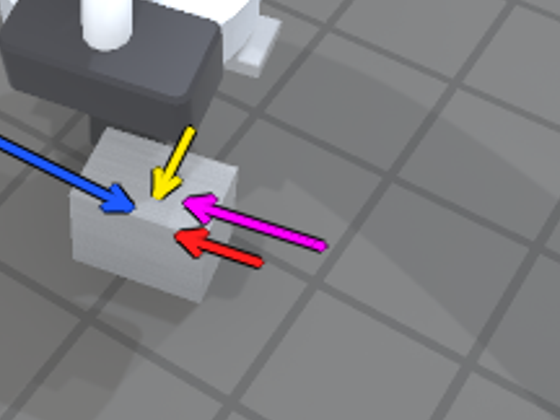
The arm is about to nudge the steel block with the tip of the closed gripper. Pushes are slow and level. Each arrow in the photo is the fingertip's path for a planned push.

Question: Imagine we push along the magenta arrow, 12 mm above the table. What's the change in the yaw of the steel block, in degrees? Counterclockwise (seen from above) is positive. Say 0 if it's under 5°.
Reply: 17
